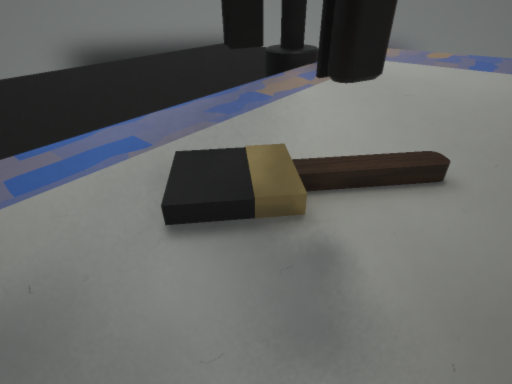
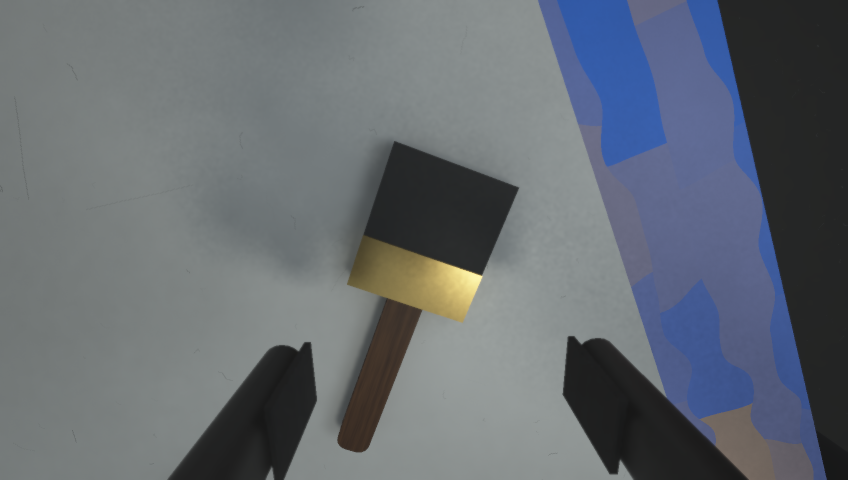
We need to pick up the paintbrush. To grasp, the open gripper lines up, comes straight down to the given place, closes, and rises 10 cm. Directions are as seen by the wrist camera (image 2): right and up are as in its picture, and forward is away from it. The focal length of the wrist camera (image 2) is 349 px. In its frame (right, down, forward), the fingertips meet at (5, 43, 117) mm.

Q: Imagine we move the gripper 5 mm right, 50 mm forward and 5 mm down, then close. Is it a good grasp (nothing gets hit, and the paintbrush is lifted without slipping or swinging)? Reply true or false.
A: false
